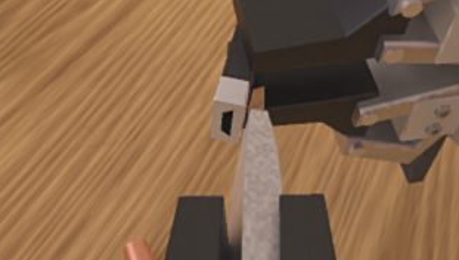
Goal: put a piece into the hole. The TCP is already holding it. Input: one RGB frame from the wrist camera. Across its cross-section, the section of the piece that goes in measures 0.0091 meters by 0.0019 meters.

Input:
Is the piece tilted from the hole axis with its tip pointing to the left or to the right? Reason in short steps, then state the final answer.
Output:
Tip at (255, 99)
20 mm back along its center line: (253, 194)
If it were straight, that would be at (234, 191)
The difference has a component of 19.8 px to the right
At about 5.76 px/mm, that's 19.8 / 5.76 = 3.4 mm
Its back end leans asin(3.4 / 20) = 10° that way, so its tip points to the left
Answer: left

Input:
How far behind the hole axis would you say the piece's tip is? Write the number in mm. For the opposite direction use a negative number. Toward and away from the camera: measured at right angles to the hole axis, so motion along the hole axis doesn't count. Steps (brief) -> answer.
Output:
Tip at (255, 99), hole at (226, 122)
Gap along the axis ≈ 2.8 mm
Pushed straight in, it lands at (258, 88)
Its miss has a component of 40.9 px toward the viewer
Scale that way ≈ 2.88 px/mm
Offset = 40.9 / 2.88 = 14.2 mm
Answer: -14.2
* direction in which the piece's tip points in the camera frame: [-0.02, -0.68, 0.73]
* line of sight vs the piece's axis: 54°
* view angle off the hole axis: 56°
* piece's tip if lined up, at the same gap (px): (223, 133)
